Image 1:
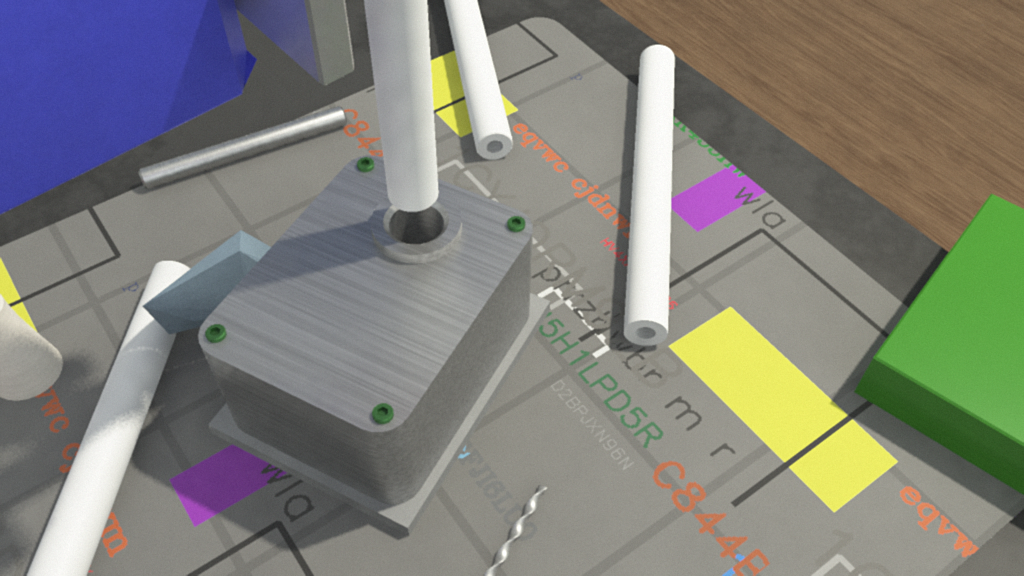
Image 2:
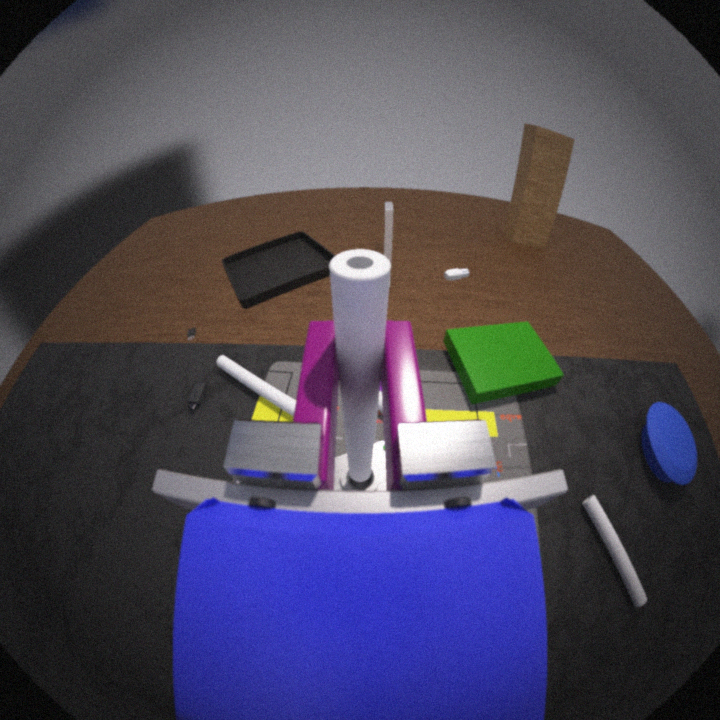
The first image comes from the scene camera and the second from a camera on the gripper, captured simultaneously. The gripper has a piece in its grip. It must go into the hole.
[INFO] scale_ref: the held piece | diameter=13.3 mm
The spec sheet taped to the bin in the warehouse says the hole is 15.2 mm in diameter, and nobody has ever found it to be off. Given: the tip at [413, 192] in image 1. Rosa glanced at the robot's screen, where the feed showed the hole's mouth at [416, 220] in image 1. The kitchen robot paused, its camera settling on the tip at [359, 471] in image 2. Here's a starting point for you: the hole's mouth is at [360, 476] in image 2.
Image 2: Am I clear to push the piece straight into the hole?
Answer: Yes. It's lined up and straight, so push it straight in.

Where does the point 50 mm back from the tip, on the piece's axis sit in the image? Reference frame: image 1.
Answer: [399, 38]

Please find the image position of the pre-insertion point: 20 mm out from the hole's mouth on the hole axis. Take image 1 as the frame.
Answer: [410, 167]

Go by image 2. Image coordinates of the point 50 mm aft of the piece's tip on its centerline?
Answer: [359, 435]

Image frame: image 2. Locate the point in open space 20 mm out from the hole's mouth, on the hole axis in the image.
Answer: [359, 466]

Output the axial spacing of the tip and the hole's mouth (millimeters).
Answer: 11 mm

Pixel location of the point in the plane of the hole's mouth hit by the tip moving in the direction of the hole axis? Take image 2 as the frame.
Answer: [360, 476]

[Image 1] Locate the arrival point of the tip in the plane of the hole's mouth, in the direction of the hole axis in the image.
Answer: [416, 220]
